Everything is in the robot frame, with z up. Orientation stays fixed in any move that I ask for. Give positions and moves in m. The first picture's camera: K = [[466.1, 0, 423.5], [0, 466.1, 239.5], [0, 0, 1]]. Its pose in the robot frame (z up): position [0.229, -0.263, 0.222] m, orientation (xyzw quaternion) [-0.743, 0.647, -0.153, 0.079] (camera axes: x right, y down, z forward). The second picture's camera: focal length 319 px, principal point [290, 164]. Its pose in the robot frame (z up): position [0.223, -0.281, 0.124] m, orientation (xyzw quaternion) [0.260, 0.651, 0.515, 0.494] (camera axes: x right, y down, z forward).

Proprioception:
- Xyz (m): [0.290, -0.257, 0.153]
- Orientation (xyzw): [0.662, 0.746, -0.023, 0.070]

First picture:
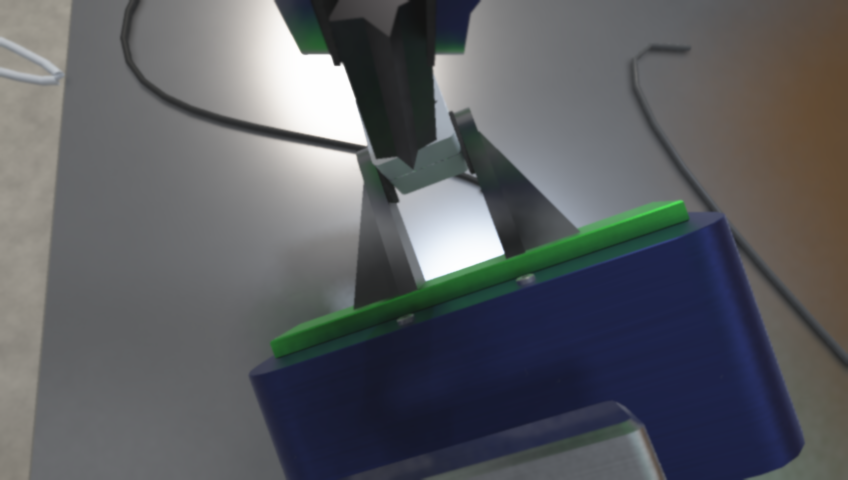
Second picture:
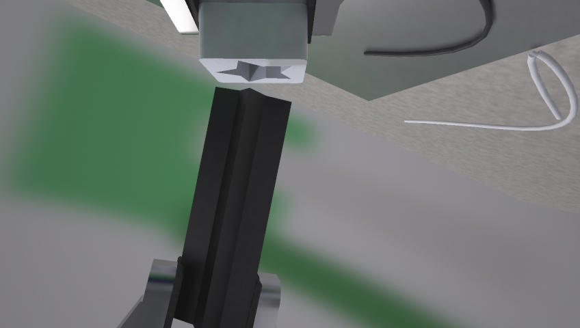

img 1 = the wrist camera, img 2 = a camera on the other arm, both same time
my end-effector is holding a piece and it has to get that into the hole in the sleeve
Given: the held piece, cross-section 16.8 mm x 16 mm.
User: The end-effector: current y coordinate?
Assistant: -0.257

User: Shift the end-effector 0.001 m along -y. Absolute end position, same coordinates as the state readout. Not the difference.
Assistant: [0.290, -0.258, 0.153]
